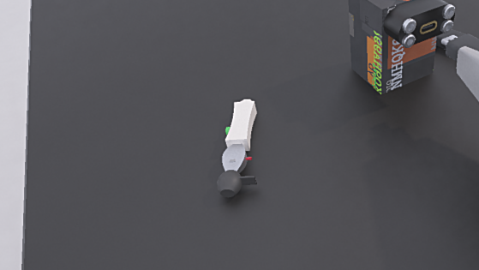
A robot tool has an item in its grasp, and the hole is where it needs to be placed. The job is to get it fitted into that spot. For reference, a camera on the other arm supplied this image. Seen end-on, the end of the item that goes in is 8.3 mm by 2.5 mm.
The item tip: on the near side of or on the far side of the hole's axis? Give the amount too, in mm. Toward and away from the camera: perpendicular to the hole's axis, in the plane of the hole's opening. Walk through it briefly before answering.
Leading end at (447, 39), hole at (428, 27)
Gap along the axis ≈ 11.2 mm
Pushed straight in, it lands at (433, 30)
Its miss has a component of 5.1 px to the far side
Scale that way ≈ 1.31 px/mm
Offset = 5.1 / 1.31 = 3.9 mm
Final answer: 3.9 mm to the far side
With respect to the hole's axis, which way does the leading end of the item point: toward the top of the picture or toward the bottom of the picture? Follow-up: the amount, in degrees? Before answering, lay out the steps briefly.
Leading end at (447, 39)
10 mm back along its center line: (461, 46)
If it were straight, that would be at (461, 47)
The difference has a component of 0.9 px toward the top of the picture
At about 2.22 px/mm, that's 0.9 / 2.22 = 0.4 mm
Its back end leans asin(0.4 / 10) = 2° that way, so its leading end points toward the bottom of the picture
Final answer: 2° down
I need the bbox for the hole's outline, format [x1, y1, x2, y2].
[421, 22, 435, 32]
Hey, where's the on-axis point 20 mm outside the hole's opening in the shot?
(455, 44)
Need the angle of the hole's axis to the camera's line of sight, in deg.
48
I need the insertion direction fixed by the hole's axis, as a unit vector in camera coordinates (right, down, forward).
[-0.50, -0.58, 0.65]
